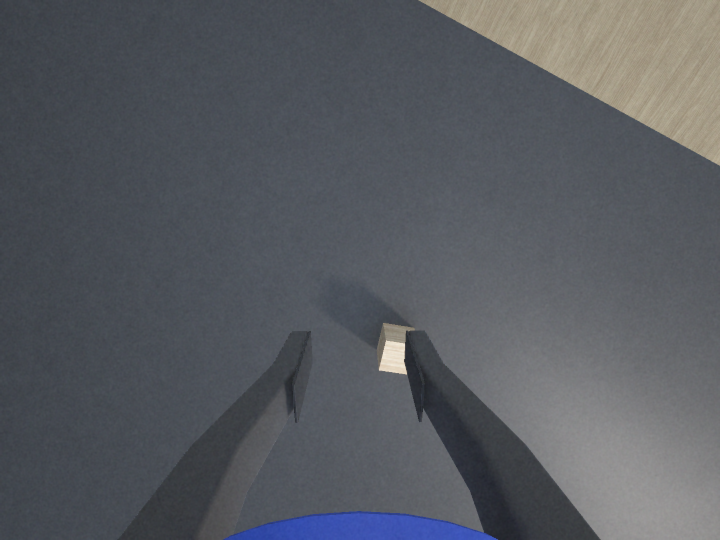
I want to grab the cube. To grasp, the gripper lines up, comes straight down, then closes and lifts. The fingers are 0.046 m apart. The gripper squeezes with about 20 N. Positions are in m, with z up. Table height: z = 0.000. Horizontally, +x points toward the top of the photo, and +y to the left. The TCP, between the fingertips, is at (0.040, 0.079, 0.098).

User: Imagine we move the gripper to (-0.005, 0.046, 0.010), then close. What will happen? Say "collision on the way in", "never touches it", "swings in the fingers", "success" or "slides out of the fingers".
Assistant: success

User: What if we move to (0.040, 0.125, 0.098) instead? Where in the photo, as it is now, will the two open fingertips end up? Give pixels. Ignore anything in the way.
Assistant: (218, 347) and (312, 346)

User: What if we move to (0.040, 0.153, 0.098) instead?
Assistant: (160, 347) and (254, 346)

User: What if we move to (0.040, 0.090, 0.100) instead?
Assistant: (289, 349) and (383, 349)

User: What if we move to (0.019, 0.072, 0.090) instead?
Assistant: (329, 370) and (414, 370)

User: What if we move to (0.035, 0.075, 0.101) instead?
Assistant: (319, 357) and (413, 357)

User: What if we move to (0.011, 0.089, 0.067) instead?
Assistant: (305, 358) and (378, 357)

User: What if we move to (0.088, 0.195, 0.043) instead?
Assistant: (133, 228) and (207, 228)

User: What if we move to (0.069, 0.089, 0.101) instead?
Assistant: (285, 293) and (388, 293)
